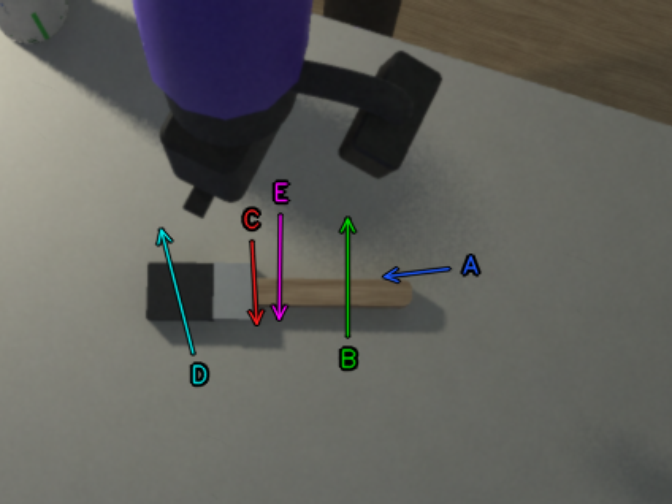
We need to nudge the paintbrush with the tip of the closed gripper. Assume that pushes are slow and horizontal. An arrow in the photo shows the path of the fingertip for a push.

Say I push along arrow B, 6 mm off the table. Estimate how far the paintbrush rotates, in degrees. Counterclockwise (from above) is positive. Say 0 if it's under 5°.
38
